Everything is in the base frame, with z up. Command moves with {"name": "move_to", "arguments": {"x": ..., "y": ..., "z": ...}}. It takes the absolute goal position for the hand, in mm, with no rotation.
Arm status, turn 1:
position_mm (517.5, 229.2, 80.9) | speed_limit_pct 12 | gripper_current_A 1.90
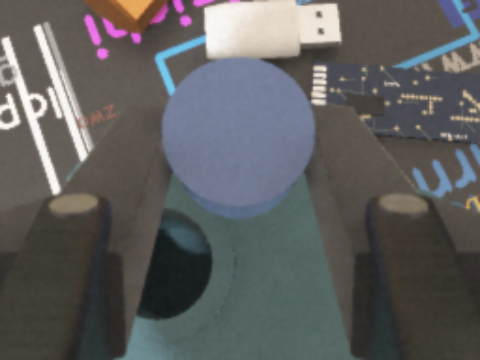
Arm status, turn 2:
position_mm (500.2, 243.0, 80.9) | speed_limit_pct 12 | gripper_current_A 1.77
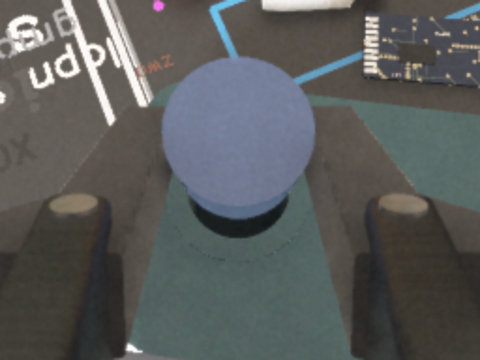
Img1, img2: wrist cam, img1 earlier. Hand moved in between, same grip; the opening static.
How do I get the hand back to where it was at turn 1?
{"name": "move_to", "arguments": {"x": 517.5, "y": 229.2, "z": 80.9}}

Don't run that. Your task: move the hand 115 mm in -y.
{"name": "move_to", "arguments": {"x": 500.2, "y": 128.0, "z": 80.9}}

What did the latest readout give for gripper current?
1.77 A
